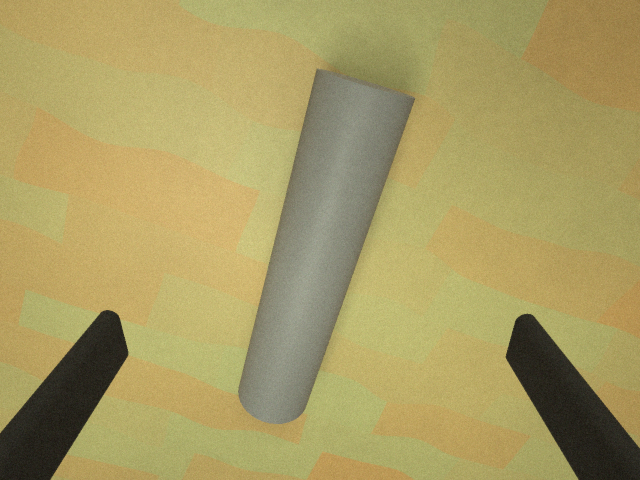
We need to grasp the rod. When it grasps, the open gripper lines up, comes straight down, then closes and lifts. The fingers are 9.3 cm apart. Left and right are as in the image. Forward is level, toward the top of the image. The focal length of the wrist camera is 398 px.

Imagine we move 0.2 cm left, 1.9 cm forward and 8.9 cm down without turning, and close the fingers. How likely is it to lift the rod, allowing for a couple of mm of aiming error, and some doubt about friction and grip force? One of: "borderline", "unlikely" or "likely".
likely
